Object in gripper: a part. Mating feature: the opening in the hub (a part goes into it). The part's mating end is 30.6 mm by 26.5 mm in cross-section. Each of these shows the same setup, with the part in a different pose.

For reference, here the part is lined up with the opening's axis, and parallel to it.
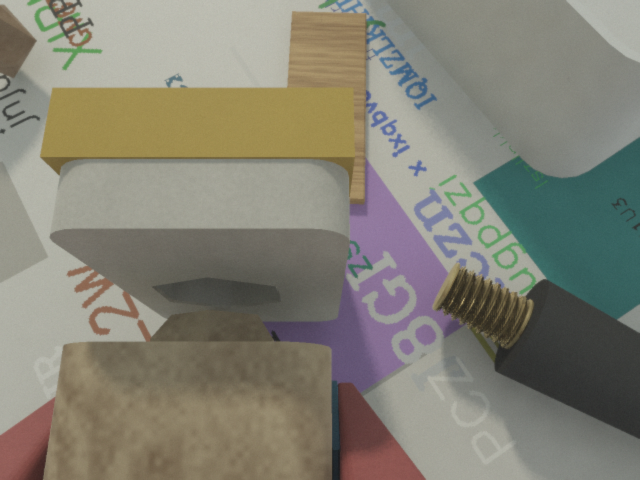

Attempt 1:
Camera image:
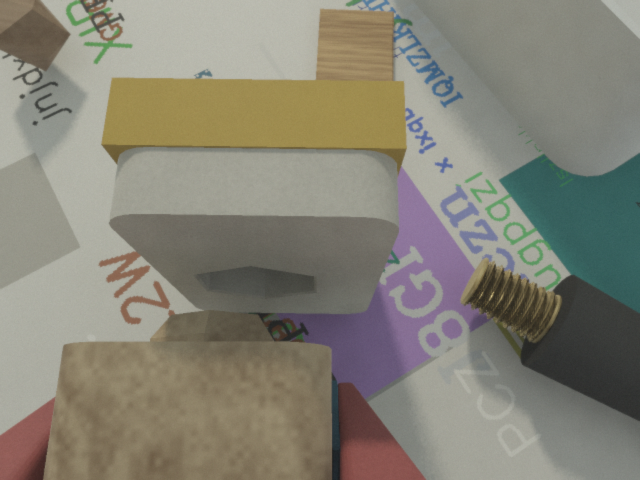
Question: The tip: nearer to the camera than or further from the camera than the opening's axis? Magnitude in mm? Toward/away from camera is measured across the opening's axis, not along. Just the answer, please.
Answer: Nearer, 0.6 mm
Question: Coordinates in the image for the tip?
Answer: (219, 319)
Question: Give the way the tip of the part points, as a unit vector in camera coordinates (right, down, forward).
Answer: [0.00, -0.95, 0.32]
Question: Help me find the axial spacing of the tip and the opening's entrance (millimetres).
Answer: 8.9 mm
